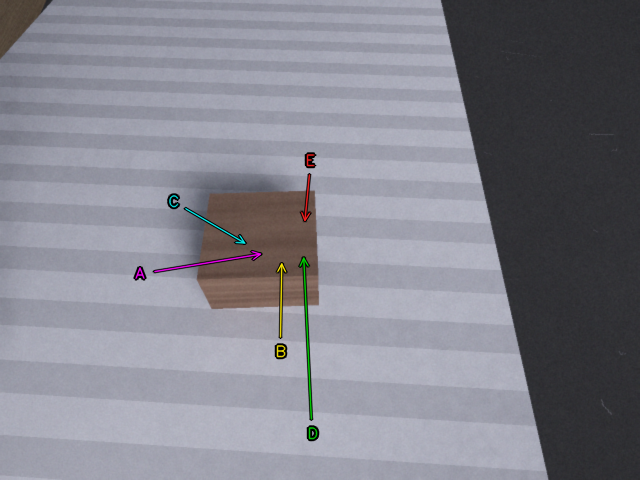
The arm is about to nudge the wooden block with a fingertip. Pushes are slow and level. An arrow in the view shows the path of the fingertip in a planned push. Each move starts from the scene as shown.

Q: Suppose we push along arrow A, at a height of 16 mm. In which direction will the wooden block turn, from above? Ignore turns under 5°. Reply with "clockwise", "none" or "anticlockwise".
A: anticlockwise

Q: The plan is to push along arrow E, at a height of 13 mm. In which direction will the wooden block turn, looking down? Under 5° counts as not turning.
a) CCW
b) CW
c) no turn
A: b

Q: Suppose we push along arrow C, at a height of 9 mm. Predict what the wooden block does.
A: It slides, and turns clockwise by about 10° (seen from above).
